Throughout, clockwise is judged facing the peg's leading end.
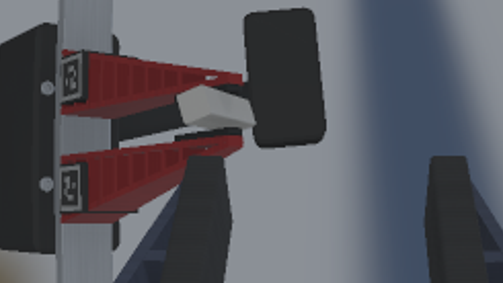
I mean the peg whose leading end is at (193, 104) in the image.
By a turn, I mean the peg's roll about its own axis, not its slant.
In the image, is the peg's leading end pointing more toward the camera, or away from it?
Toward

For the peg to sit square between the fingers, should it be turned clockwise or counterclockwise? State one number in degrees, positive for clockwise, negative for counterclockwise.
17

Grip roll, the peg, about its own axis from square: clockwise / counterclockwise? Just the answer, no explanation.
Counterclockwise
